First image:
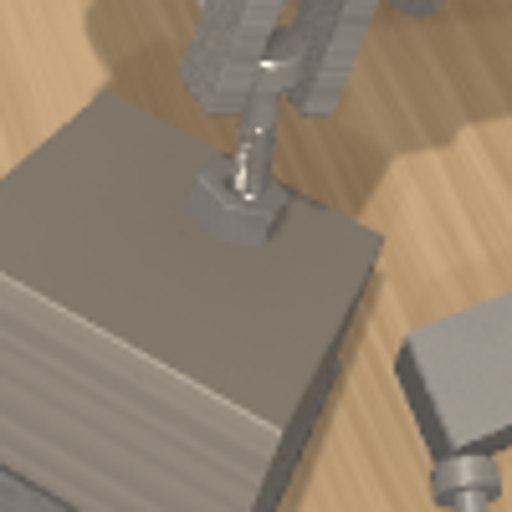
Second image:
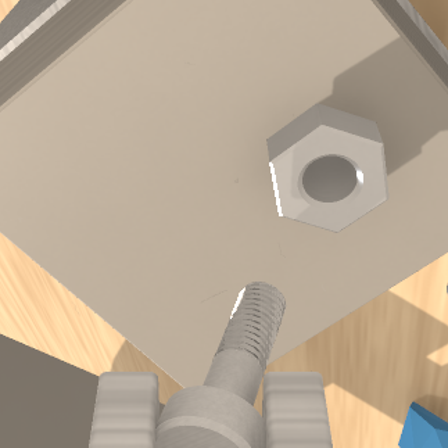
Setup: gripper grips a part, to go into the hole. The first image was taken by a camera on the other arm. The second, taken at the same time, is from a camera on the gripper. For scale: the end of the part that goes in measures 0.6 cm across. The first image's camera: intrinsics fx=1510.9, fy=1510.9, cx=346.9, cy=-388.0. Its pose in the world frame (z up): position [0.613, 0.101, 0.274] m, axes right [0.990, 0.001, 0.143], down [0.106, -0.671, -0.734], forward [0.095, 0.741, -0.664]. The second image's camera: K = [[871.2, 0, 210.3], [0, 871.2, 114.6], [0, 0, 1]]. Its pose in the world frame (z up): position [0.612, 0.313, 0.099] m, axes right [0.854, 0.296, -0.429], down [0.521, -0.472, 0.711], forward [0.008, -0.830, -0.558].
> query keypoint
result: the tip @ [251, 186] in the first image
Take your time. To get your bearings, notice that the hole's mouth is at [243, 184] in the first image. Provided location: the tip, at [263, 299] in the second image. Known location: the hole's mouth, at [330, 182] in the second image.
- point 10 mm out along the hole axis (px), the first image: [264, 131]
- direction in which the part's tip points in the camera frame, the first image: [-0.11, 0.95, 0.30]
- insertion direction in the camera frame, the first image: [-0.35, 0.92, 0.15]
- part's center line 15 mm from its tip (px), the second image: [231, 385]
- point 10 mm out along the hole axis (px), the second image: [340, 228]
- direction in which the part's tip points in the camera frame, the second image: [0.28, -0.44, 0.85]
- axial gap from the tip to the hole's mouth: 8 mm
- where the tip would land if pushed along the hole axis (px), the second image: [259, 258]
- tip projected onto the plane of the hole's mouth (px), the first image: [233, 233]
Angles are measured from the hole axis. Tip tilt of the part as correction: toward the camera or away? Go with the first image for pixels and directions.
As correction, the tip should be tilted 11° toward the camera.
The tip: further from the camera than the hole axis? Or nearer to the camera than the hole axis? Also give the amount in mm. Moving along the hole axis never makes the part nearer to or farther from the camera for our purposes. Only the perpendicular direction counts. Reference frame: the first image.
nearer, 15 mm
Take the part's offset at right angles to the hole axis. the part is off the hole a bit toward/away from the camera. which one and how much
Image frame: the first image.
toward, 15 mm
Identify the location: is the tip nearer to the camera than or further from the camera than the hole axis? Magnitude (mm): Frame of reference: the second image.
further, 10 mm
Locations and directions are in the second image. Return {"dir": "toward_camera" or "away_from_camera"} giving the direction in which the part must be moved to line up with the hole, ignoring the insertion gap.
{"dir": "toward_camera"}
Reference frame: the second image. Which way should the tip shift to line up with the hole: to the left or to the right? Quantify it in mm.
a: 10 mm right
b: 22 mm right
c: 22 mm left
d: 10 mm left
a
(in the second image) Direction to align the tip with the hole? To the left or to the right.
right
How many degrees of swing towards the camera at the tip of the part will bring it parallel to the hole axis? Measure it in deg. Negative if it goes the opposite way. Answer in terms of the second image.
+3
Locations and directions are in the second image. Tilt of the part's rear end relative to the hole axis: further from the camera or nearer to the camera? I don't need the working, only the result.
nearer
